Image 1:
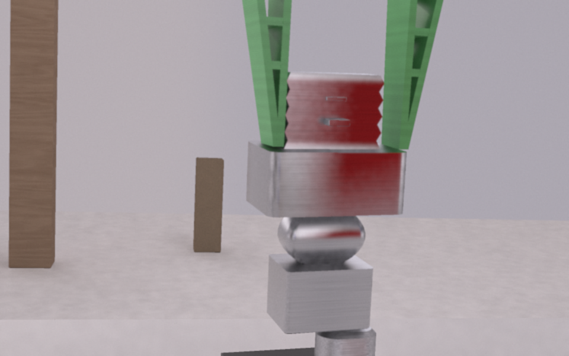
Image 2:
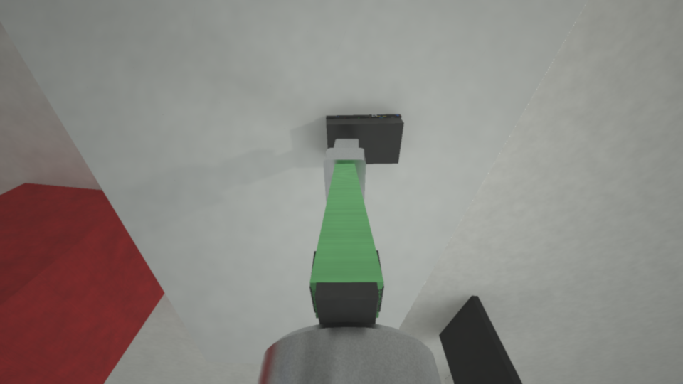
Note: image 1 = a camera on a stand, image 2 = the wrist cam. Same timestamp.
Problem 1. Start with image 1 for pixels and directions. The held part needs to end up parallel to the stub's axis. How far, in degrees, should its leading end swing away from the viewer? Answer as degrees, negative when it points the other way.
-3

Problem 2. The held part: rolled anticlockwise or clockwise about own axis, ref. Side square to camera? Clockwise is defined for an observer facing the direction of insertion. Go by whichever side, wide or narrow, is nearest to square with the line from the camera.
anticlockwise

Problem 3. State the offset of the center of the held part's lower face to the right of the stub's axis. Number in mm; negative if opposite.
-11

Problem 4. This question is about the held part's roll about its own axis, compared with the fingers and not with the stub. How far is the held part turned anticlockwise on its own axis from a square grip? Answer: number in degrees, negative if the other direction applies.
0
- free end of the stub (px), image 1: (346, 327)
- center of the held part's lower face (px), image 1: (317, 320)
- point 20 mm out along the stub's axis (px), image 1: (349, 277)
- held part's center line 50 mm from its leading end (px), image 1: (323, 193)
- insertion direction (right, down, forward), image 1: [-0.04, 0.99, 0.11]
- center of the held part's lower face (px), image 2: (347, 153)
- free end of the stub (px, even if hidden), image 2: (343, 161)
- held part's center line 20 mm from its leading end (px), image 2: (346, 161)
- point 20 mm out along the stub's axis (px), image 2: (343, 169)
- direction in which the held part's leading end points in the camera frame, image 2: [0.05, -0.57, 0.82]
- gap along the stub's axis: 2 mm
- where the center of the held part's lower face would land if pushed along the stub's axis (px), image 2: (347, 152)
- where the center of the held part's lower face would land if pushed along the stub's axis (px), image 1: (316, 325)

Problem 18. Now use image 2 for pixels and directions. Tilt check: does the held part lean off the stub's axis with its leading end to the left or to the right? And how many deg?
right, 3 degrees

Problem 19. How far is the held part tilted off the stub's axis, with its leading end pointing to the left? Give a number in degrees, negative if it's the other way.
-3

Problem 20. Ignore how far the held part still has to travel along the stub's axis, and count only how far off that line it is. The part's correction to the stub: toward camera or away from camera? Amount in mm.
Away from camera, 11 mm.
